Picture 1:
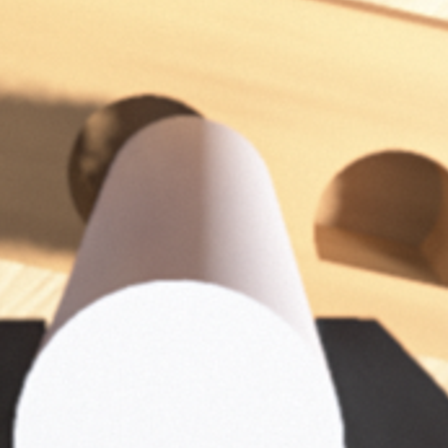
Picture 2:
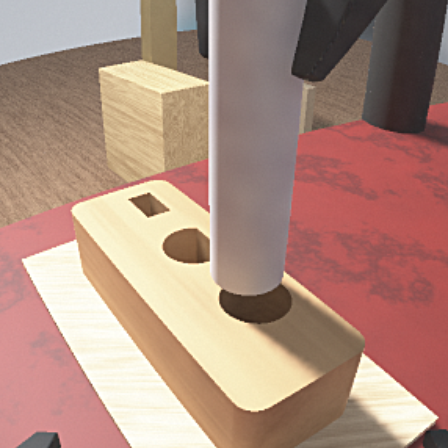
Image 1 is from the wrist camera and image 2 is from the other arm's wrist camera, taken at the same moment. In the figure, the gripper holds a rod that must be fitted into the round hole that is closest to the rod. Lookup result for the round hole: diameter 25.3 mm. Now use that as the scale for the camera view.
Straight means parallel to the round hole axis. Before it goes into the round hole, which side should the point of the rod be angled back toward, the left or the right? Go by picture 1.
It should be angled back toward the left.
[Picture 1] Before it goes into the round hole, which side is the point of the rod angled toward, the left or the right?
It's angled toward the right.
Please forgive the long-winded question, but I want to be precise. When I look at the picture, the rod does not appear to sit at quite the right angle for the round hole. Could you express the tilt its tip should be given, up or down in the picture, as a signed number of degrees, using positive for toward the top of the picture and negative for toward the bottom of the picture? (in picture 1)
+2.5°
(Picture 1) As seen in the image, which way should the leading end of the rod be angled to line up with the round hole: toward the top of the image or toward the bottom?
top
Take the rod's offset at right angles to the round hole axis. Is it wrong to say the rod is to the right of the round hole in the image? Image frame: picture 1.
No
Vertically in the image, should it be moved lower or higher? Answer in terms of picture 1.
Higher
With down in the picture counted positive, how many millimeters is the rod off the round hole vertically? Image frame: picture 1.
2.2 mm
